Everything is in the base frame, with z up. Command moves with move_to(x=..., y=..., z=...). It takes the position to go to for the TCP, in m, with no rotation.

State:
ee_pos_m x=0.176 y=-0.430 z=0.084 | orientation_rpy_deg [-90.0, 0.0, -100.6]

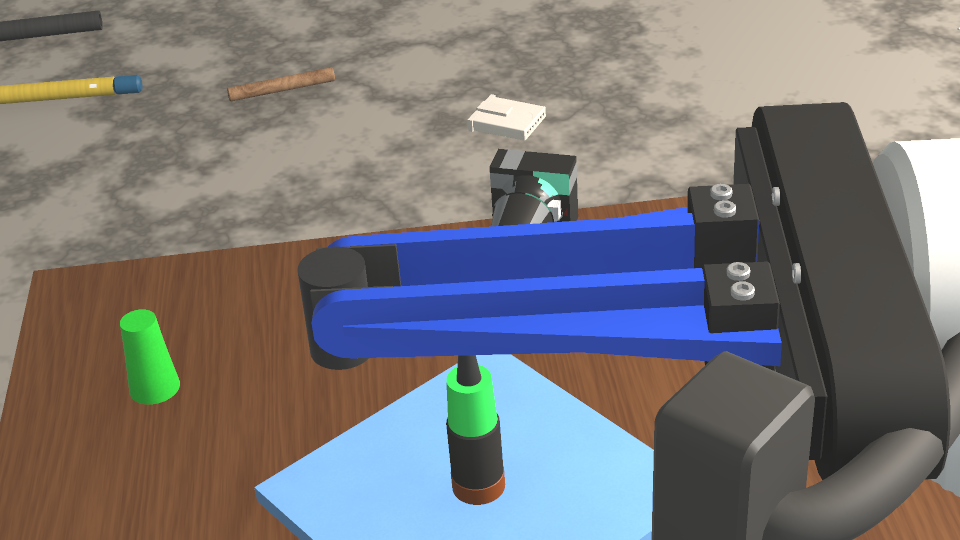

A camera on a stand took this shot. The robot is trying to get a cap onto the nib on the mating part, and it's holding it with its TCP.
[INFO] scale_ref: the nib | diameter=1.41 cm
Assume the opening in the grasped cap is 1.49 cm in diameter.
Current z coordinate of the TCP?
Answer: 0.084
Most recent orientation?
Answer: [-90.0, 0.0, -100.6]
